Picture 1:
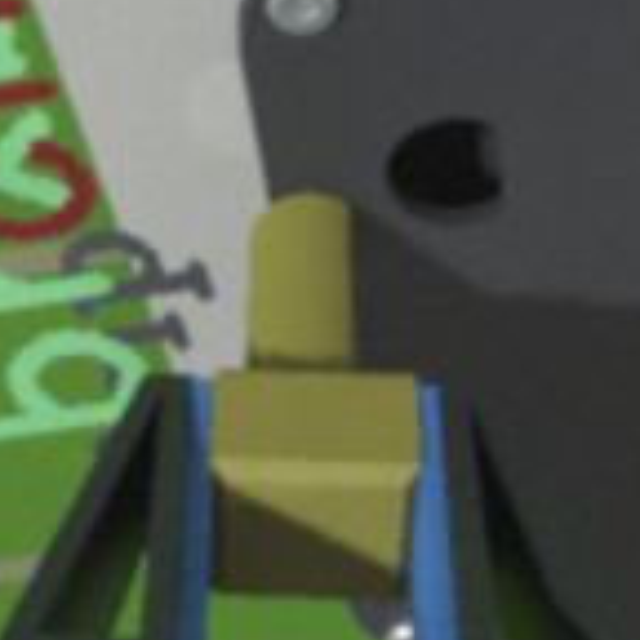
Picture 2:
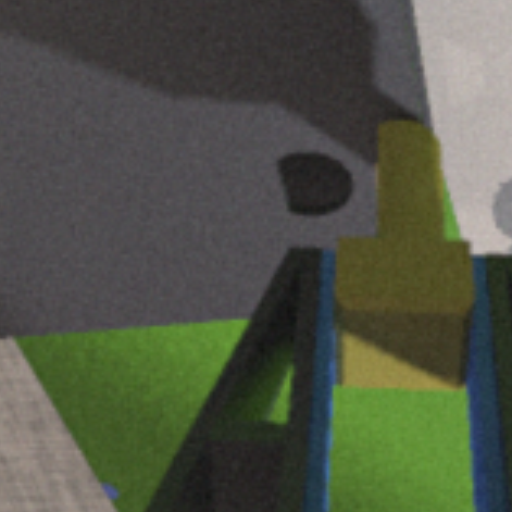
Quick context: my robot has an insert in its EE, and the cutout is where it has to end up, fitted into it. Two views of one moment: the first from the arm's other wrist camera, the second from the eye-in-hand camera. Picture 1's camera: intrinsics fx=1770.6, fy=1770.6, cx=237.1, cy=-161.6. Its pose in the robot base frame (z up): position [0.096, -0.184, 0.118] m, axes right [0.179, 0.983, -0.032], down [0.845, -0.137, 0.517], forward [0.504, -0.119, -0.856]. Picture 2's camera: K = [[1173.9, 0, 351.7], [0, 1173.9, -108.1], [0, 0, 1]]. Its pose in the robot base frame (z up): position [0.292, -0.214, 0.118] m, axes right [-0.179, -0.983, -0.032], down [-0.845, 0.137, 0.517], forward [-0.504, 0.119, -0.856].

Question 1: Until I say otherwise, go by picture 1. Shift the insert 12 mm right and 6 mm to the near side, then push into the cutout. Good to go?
No. Twist the insert 10 deg counterclockwise, as seen from its back end. Then make that move, and slide it straight in.
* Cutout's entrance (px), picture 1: [456, 173]
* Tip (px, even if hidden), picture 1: [310, 234]
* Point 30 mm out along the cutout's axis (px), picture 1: [491, 496]
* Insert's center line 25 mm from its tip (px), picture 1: [312, 497]
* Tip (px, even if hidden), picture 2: [401, 147]
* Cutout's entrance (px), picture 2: [309, 184]
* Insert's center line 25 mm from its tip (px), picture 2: [401, 320]
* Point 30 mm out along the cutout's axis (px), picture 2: [290, 401]
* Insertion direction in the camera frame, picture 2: [0.03, -0.52, 0.86]
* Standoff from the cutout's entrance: 0 mm
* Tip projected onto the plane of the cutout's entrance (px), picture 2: [401, 146]
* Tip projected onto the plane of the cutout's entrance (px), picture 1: [310, 233]
